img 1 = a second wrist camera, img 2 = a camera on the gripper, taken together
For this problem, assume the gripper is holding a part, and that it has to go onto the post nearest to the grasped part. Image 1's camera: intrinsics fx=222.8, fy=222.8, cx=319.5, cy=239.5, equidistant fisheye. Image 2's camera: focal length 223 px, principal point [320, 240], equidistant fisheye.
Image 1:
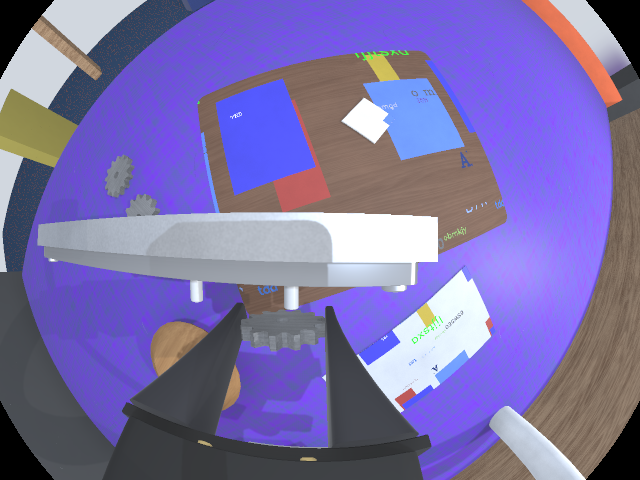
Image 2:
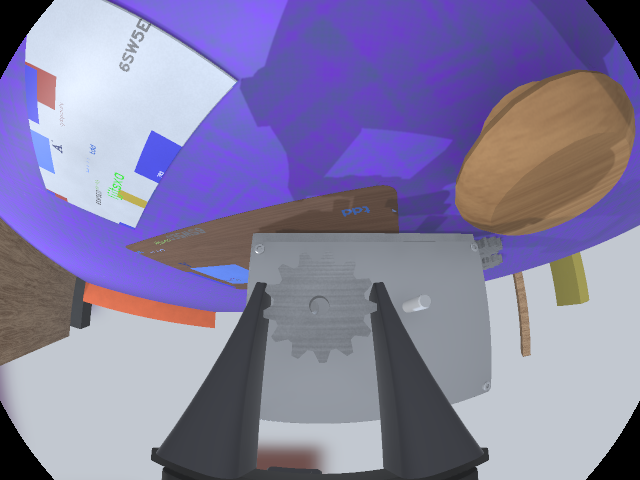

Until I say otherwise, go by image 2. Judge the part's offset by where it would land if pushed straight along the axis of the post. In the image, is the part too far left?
No
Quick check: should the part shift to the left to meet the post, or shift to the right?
It should shift to the left.
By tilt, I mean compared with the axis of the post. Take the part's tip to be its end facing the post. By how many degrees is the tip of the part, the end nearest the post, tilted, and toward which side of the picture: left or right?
2° to the right
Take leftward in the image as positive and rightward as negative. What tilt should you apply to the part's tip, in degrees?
2°
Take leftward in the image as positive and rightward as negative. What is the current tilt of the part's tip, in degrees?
-2°
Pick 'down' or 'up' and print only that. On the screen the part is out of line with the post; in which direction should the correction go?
up
